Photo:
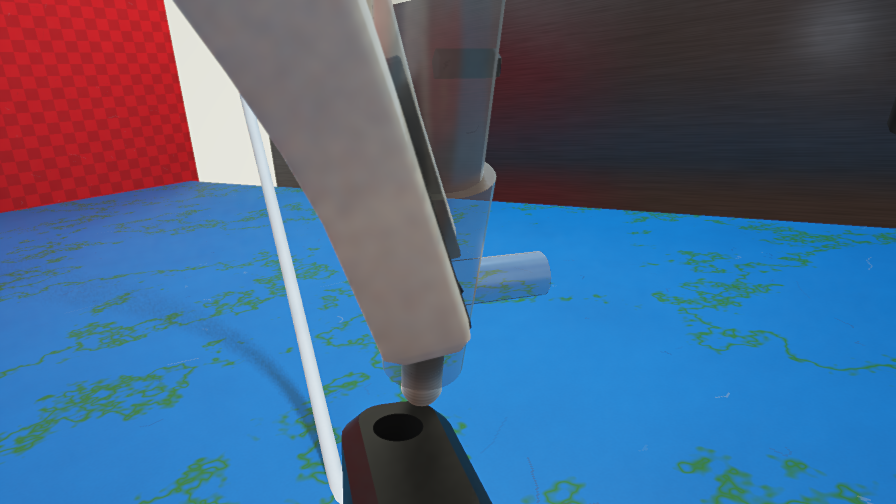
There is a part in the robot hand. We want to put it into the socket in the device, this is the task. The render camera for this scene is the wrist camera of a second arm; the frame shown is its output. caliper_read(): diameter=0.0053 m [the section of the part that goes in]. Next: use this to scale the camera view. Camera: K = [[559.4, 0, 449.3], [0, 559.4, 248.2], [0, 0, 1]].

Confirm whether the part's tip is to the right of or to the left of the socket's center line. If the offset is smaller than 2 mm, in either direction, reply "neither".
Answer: right

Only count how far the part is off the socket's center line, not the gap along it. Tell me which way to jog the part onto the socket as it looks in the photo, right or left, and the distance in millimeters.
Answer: Left, 2.9 millimeters

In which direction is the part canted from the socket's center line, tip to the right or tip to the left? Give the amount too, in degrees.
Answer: left, 1.1°

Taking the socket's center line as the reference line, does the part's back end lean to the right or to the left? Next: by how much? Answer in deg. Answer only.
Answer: right, 1.1°

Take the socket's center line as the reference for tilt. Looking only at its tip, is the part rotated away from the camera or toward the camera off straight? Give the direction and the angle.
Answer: Away from the camera, 16.2°

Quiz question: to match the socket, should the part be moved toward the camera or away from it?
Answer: Toward it

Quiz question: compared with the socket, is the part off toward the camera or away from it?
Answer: Away from it
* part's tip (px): (421, 394)
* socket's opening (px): (398, 426)
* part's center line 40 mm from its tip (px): (434, 91)
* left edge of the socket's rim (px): (372, 427)
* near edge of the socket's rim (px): (397, 441)
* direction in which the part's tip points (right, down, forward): [-0.06, 0.86, 0.51]
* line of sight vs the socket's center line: 58.0°
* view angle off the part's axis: 44.9°
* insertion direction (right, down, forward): [-0.02, 0.97, 0.25]

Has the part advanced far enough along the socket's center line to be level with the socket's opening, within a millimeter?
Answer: yes
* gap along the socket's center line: 0.7 mm
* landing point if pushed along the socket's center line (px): (421, 399)
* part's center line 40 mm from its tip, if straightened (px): (424, 79)
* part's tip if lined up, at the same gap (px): (398, 421)
